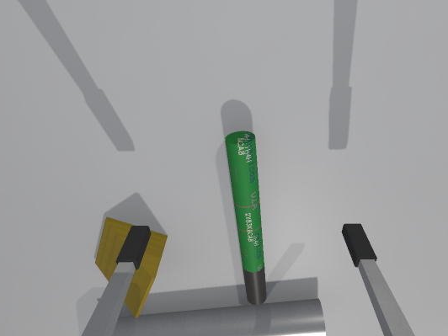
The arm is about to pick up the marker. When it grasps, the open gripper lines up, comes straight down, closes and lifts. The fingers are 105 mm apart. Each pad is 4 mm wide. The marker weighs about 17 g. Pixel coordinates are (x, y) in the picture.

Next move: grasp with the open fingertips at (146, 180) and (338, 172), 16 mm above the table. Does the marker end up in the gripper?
No.
